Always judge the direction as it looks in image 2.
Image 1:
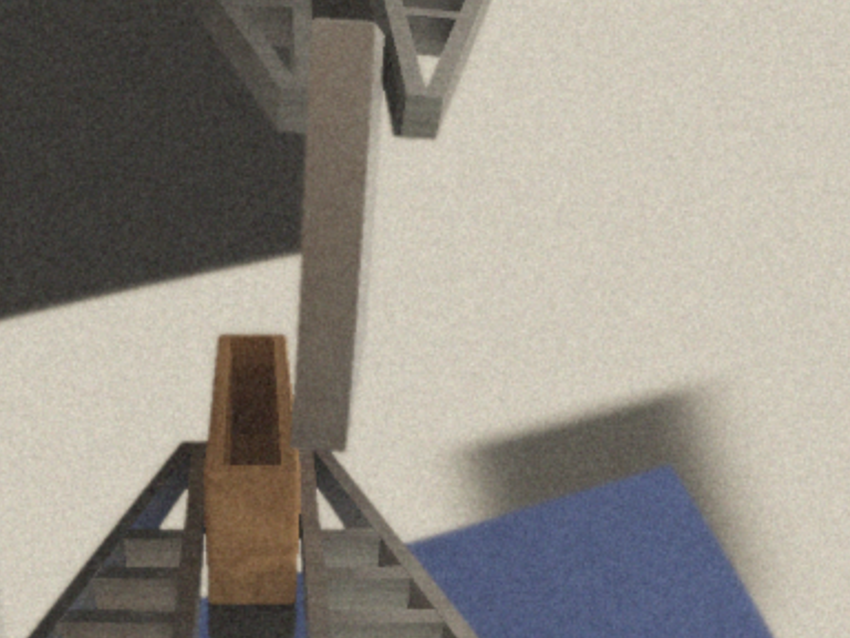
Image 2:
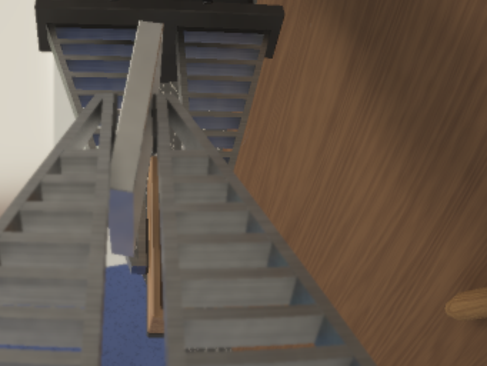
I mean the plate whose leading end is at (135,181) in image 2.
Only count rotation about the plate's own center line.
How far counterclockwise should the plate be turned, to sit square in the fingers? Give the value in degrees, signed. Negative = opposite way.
9.2
